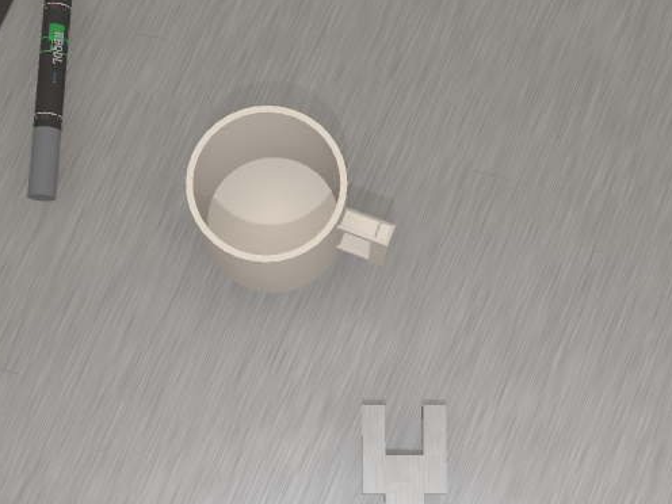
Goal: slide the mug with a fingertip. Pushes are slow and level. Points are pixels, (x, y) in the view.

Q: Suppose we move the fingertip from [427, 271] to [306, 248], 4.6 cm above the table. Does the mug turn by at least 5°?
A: Yes.
